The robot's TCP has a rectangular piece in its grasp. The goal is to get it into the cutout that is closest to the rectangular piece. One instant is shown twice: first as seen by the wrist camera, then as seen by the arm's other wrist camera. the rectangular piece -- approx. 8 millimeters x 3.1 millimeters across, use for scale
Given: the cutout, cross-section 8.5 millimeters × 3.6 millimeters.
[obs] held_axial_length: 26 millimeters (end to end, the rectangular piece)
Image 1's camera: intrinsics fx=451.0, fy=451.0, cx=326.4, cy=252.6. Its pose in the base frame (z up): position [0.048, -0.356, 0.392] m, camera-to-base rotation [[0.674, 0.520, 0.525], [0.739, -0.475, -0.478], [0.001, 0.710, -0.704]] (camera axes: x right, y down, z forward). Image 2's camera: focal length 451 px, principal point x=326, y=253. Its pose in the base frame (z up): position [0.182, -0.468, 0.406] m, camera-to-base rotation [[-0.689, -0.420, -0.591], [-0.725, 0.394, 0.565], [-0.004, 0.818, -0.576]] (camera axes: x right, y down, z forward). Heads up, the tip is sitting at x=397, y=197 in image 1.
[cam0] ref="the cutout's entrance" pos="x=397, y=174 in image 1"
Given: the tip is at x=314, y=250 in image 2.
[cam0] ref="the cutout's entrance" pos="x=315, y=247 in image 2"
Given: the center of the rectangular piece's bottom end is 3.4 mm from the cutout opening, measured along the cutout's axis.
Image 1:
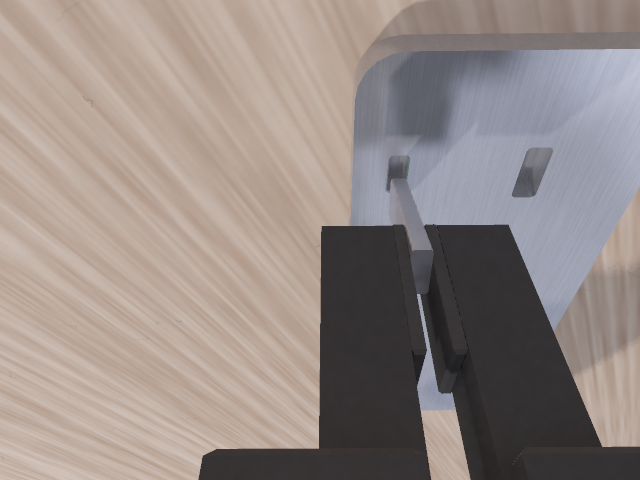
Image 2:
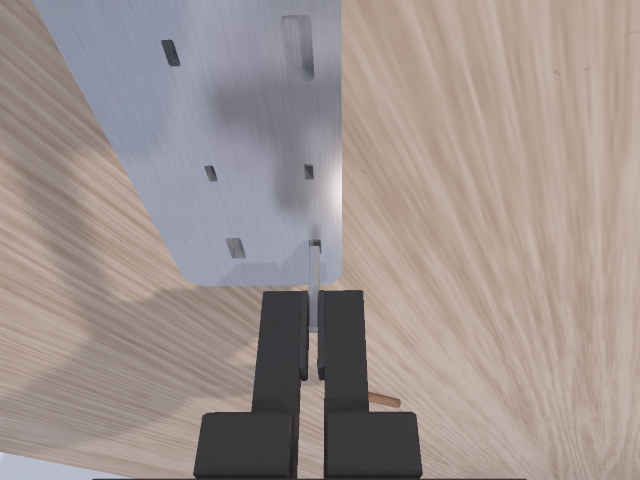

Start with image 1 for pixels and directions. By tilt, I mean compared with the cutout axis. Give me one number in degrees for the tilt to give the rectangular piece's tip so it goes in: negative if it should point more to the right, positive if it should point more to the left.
-3°
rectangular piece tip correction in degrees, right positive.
3
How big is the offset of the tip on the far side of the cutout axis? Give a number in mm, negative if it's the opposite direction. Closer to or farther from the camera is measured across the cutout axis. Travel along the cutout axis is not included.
2.9
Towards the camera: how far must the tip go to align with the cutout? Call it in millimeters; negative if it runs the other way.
2.9
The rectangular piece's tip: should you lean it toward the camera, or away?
toward
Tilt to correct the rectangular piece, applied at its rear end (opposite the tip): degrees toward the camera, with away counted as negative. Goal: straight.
-12°
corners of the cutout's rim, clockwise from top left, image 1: x=390, y=156, x=409, y=156, x=404, y=191, x=386, y=192
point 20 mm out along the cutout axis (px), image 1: x=410, y=245
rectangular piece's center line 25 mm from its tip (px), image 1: x=419, y=269
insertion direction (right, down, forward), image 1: [0.00, -0.71, 0.70]
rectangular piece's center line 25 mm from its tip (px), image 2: x=314, y=327
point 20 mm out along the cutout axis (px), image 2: x=314, y=300
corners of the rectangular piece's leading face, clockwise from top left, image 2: x=309, y=245, x=319, y=245, x=320, y=255, x=310, y=255
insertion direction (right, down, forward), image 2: [0.00, -0.82, 0.58]
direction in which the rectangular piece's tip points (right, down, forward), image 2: [0.00, -0.92, 0.38]
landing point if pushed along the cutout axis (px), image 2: x=315, y=242
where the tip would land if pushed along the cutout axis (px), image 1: x=395, y=187
